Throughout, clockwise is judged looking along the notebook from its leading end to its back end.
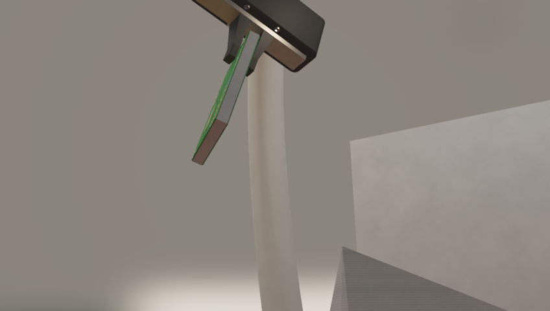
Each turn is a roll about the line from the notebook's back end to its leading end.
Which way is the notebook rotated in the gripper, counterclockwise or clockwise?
counterclockwise

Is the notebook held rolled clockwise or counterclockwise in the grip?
counterclockwise
